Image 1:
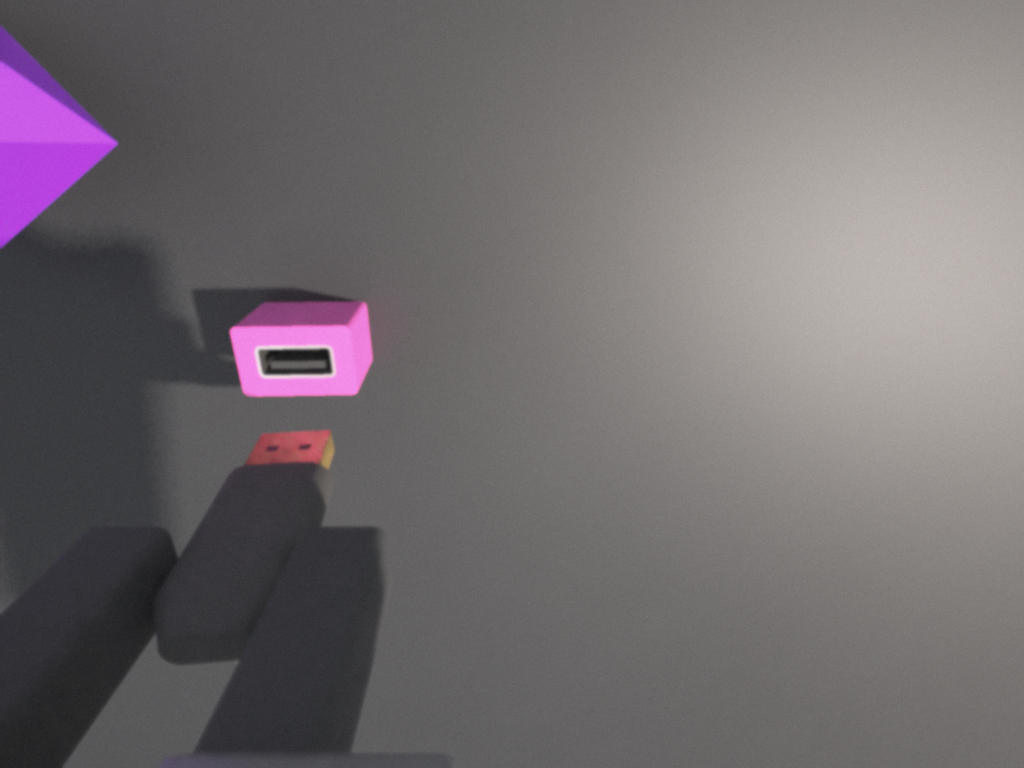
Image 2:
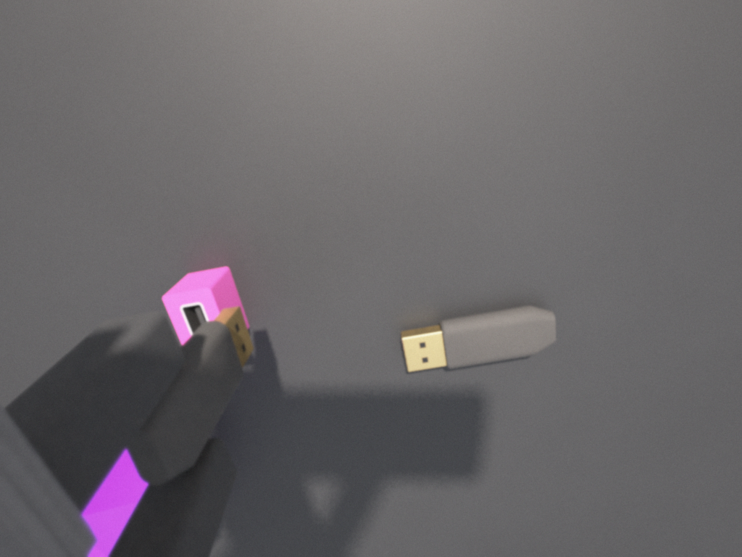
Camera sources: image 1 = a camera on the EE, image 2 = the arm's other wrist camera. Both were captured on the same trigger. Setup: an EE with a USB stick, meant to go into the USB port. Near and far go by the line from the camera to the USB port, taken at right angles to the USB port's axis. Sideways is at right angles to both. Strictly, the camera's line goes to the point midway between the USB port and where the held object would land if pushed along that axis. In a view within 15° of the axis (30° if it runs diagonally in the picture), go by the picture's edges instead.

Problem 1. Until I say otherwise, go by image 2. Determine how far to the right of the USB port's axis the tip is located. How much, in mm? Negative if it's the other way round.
8.4
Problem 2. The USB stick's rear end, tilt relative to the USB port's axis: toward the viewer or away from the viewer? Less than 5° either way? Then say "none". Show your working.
Tip at (238, 329)
30 mm back along its center line: (187, 400)
If it were straight, that would be at (190, 409)
The difference has a component of 6.3 px toward the viewer
At about 4.41 px/mm, that's 6.3 / 4.41 = 1.4 mm
Its rear end leans asin(1.4 / 30) = 3° that way, so its tip points away from the viewer
Answer: none
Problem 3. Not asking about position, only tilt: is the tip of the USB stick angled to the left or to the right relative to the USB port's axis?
Right
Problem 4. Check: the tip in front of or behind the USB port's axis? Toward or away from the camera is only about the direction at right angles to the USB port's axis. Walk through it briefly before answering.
Image 2: tip at (238, 329), USB port at (199, 326)
Image 1: tip at (298, 442), USB port at (295, 361)
Let g be the gap along the axis, d the offset away from image 2's camera, and s the offset to the right in image 2
s ≈ 8.4 mm
In image 2 it looks -4.7 mm out along the axis: 0.58 g + 0.81 d - 0.05 s = -4.7
In image 1 it looks 8.8 mm across the axis (right is positive): -0.99 d - 0.11 s = 8.8
Solving: g = 6.3 mm, d = -9.8 mm
Answer: In front
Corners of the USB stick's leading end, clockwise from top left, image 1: (261, 433), (331, 429), (334, 451), (265, 455)
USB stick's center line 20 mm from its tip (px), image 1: (268, 510)
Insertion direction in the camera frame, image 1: [-0.04, -0.43, 0.90]
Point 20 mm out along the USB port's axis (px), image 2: (165, 370)
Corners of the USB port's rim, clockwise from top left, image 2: (181, 307), (200, 303), (216, 345), (198, 348)
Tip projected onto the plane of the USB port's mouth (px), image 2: (245, 317)
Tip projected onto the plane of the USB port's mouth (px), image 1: (308, 425)
